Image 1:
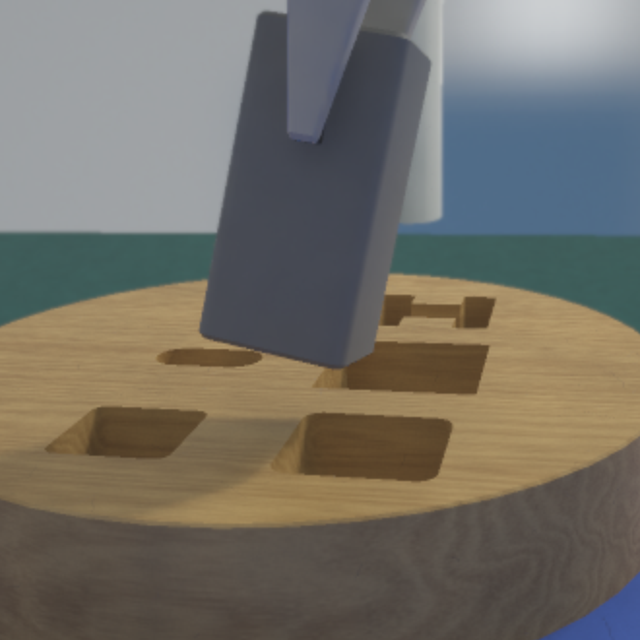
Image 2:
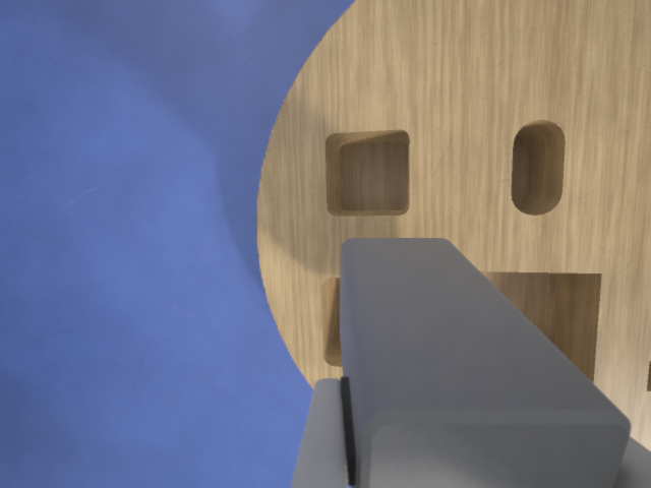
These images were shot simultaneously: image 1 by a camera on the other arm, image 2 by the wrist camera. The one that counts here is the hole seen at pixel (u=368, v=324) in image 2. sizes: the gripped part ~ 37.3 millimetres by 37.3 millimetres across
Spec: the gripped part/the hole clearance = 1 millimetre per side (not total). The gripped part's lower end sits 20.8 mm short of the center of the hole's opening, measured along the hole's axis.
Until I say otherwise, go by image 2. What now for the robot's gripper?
Swing the gripped part's rear end 12° to the left and 9° toward the viewer, pivoting on its tip. Roll it 2° anticlockwise, as seen from its rear end. Shift the gripped part 7 mm to the left and 23 mm away from the viewer. Then guide it straight in.
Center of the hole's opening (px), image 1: (365, 444)
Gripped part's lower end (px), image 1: (288, 346)
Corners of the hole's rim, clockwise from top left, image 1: (307, 411), (455, 419), (435, 482), (265, 472)
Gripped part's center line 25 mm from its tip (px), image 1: (307, 248)
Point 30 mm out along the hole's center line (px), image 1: (362, 325)
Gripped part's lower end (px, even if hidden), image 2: (393, 287)
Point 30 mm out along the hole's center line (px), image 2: (361, 355)
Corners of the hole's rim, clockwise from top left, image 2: (320, 277), (417, 279), (416, 372), (323, 365)
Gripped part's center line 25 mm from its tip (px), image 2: (408, 326)
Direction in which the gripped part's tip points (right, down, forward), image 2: [0.00, -0.32, 0.95]
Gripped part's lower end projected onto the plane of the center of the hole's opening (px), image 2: (394, 274)
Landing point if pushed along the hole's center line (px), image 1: (292, 423)
